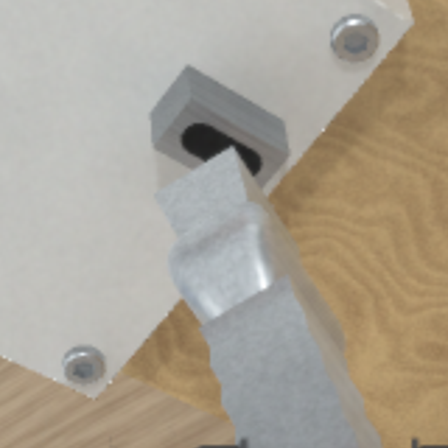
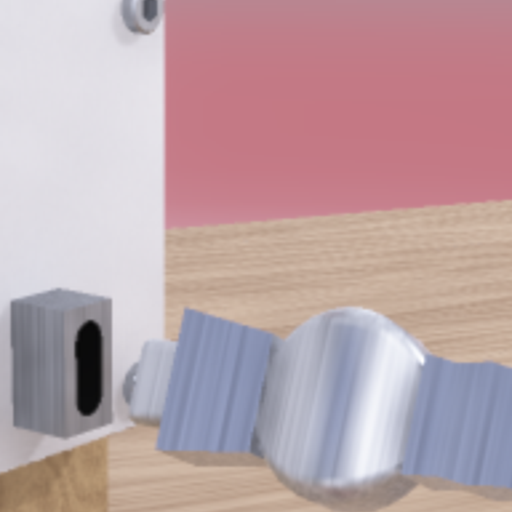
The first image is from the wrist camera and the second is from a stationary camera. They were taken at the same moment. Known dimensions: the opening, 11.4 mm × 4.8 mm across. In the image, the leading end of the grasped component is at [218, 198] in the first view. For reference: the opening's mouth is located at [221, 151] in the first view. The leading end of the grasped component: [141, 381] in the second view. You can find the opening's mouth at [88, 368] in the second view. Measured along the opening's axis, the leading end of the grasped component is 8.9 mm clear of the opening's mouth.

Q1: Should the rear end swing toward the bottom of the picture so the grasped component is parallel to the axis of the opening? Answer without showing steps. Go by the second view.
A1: yes

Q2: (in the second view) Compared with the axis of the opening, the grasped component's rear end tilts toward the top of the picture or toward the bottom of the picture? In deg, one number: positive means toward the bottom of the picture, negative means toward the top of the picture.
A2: -3

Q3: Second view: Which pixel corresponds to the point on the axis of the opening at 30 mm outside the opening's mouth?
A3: [301, 414]

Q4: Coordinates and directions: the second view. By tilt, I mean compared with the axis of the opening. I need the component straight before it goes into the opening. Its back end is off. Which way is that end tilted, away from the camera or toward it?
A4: Away from the camera.

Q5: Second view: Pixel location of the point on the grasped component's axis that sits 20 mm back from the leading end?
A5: [303, 404]

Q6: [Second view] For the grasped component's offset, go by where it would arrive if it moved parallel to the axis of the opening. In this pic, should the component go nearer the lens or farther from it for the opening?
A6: Farther

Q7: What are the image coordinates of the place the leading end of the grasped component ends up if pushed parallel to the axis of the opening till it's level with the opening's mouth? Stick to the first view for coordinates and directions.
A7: [214, 157]

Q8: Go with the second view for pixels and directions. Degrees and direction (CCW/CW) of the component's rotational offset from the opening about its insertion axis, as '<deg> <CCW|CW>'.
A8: 25 CW

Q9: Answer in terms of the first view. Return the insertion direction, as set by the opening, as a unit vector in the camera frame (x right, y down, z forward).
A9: [-0.12, -0.65, 0.75]

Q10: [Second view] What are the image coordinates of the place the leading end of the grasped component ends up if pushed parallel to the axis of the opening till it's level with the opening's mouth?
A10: [82, 368]

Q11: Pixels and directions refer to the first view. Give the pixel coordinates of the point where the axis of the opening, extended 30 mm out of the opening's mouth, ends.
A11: [239, 300]

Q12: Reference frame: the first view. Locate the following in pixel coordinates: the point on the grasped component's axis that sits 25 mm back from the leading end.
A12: [256, 299]

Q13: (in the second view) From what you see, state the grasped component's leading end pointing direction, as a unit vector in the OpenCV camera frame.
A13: [-0.90, -0.16, 0.41]

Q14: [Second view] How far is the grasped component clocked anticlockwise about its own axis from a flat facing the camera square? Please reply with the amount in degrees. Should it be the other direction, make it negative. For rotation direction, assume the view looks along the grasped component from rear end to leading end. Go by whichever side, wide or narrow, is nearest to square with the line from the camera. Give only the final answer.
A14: -8

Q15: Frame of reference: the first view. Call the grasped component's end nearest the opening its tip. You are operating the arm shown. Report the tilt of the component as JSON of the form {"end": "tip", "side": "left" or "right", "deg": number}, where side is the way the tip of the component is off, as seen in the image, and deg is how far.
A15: {"end": "tip", "side": "left", "deg": 7}

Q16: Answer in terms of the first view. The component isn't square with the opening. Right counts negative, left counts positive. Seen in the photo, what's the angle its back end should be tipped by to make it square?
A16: 7°
